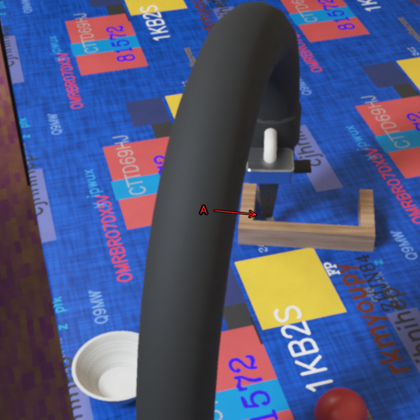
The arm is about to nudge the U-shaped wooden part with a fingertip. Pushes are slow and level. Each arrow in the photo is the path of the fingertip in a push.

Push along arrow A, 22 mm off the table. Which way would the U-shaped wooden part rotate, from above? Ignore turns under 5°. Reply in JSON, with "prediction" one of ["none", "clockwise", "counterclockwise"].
{"prediction": "none"}

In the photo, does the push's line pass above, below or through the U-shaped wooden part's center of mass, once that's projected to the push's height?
Through it

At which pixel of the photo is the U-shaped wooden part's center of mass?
[306, 224]

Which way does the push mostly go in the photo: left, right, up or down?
right

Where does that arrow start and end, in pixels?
From [214, 210] to [255, 214]
